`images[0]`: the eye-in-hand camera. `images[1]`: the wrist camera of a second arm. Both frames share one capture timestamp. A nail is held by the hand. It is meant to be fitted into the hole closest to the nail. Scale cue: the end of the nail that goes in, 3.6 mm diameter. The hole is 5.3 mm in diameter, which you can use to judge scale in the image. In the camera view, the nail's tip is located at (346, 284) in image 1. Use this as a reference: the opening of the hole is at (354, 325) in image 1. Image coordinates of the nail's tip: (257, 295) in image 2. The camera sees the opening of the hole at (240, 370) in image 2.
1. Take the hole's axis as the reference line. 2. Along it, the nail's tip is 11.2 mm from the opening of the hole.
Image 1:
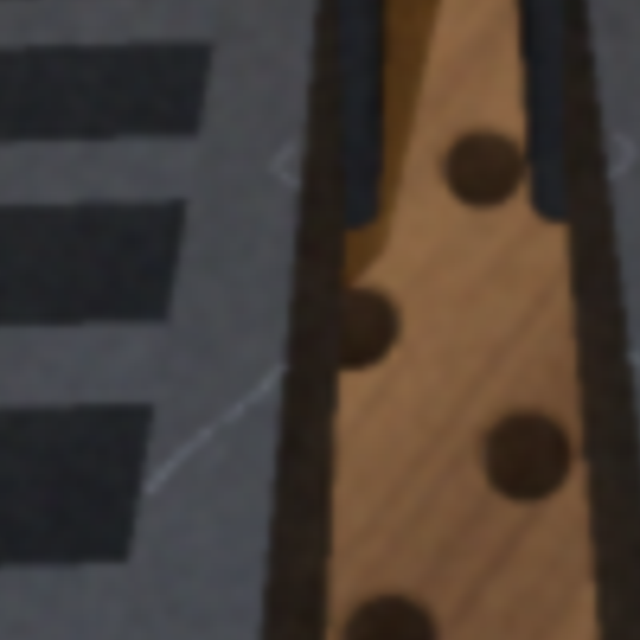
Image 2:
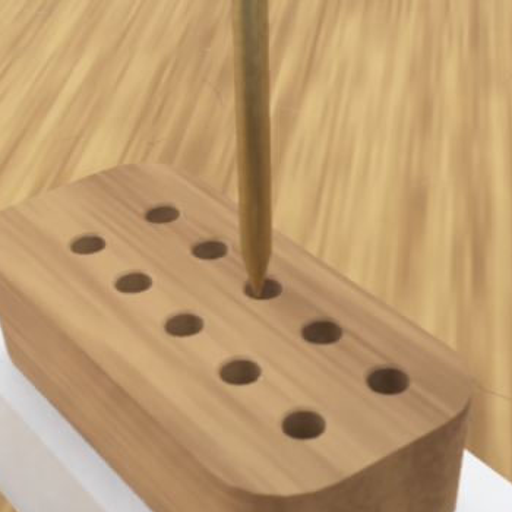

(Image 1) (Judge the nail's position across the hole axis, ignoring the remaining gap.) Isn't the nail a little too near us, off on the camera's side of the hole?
Yes

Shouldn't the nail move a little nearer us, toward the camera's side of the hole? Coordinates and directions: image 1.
No

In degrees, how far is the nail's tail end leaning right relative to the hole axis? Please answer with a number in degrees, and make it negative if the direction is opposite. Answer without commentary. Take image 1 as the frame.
+8

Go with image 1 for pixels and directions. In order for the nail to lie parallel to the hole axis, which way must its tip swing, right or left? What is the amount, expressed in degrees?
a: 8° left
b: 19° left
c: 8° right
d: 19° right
c
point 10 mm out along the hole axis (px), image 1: (348, 249)
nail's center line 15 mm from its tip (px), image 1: (373, 151)
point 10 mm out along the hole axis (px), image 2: (236, 301)
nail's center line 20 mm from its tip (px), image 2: (252, 118)
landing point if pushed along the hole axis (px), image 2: (261, 372)
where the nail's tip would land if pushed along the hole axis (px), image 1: (353, 368)
